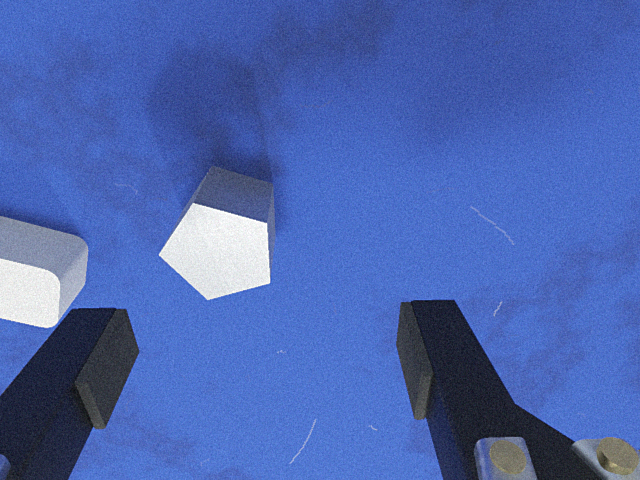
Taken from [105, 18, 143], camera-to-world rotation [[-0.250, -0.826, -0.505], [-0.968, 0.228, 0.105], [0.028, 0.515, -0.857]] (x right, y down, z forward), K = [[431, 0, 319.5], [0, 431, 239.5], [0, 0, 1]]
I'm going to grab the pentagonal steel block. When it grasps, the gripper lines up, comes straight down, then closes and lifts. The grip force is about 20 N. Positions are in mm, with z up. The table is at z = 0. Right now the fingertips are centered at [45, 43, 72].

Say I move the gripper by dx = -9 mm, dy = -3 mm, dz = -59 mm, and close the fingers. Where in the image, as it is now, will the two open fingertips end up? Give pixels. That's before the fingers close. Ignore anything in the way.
[212, 227] and [377, 224]

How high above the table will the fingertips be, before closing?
13 mm

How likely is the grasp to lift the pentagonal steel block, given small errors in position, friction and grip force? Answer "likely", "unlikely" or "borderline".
unlikely
